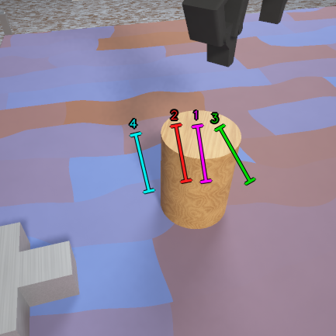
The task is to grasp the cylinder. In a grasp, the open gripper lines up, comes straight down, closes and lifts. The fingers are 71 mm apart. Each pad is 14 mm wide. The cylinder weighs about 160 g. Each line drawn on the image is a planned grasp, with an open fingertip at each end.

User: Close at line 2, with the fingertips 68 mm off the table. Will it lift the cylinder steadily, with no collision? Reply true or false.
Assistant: true
